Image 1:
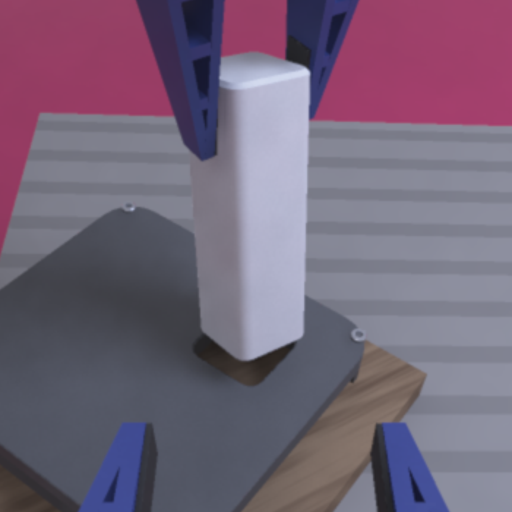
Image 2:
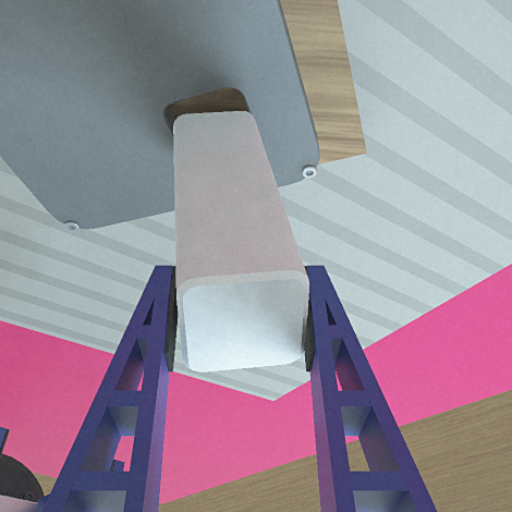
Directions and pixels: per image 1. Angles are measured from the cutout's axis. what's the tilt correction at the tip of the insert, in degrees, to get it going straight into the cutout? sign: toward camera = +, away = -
-15°
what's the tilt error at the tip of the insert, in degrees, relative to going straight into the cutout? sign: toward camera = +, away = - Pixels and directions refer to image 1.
+15°
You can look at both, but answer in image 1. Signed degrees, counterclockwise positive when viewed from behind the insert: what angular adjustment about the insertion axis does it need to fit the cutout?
+18
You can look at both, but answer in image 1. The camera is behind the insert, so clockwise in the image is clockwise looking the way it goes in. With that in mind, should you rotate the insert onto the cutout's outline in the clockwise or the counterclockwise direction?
Rotate it in the counterclockwise direction.
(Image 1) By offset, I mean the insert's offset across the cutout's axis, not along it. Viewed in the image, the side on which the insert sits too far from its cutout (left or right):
Right
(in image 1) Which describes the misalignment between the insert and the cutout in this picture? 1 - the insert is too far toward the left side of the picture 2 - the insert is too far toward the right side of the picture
2
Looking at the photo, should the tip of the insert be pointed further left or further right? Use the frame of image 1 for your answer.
It should be pointed further left.
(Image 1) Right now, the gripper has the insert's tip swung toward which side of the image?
Right
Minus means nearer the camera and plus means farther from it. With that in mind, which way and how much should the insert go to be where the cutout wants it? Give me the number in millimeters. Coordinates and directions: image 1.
+1.4 mm
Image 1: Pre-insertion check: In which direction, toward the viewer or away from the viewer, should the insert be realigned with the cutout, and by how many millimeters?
Away from the viewer, 1.4 mm
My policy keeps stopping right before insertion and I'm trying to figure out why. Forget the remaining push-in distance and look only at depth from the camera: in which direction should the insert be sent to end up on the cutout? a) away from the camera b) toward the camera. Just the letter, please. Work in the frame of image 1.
a
